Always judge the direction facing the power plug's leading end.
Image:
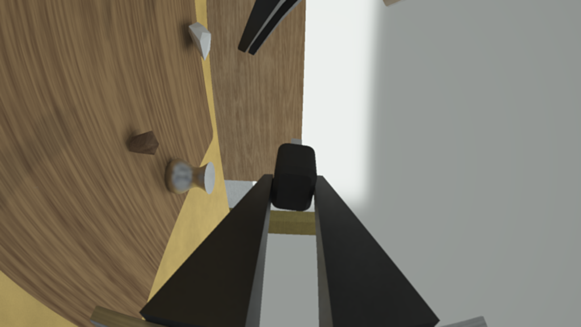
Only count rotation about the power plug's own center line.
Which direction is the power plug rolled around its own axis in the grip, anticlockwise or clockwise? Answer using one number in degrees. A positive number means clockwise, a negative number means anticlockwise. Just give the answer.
-7
